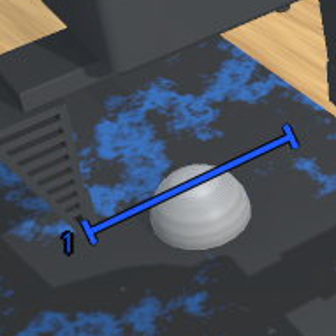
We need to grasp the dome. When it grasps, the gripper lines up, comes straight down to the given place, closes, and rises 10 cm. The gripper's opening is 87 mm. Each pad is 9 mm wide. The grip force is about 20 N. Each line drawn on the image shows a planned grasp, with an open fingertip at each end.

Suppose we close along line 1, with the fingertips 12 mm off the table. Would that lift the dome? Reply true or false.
false
